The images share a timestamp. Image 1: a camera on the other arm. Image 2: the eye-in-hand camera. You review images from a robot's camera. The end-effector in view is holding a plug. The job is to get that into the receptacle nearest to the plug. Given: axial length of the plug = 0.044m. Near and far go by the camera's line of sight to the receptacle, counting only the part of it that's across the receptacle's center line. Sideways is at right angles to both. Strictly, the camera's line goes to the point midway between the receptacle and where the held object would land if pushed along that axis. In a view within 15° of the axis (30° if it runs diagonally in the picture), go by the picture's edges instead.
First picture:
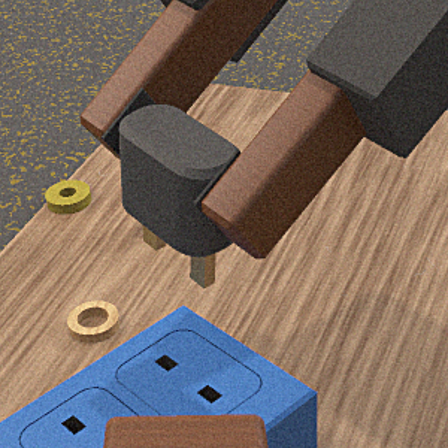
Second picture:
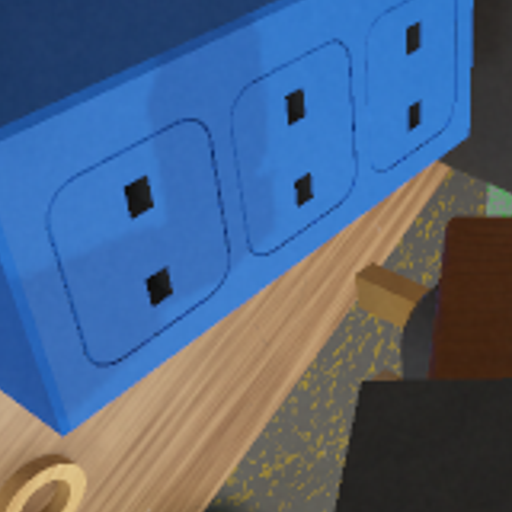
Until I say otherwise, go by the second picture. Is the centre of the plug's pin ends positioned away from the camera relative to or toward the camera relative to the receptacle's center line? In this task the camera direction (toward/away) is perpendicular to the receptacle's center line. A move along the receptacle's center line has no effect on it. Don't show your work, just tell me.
Toward
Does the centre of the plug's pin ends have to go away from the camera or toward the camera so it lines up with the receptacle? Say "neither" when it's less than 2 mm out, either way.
Away
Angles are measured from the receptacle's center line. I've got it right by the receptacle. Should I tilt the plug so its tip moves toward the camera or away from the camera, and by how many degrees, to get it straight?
Tip toward the camera, 6.6°
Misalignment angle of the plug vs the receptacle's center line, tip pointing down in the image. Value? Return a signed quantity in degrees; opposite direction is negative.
1.7
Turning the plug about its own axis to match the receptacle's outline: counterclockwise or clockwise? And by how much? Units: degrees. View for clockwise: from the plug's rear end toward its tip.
Counterclockwise, 1.8°
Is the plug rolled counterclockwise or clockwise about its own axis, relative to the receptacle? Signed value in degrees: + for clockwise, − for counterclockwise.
1.8
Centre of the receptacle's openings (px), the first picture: (187, 378)
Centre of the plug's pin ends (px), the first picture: (177, 262)
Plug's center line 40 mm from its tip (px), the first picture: (179, 148)
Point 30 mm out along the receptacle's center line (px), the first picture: (179, 310)
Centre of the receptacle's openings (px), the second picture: (149, 243)
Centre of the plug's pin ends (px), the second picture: (370, 337)
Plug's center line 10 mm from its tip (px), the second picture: (416, 361)
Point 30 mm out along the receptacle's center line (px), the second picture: (264, 309)
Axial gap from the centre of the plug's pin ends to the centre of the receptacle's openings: 52.8 mm
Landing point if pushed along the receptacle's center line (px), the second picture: (153, 217)
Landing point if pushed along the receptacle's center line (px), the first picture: (193, 388)
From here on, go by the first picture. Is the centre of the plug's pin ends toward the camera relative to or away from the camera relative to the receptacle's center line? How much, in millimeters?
Toward, 5.3 mm
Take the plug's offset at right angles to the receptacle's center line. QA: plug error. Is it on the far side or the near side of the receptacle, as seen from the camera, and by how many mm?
Near side, 5.3 mm
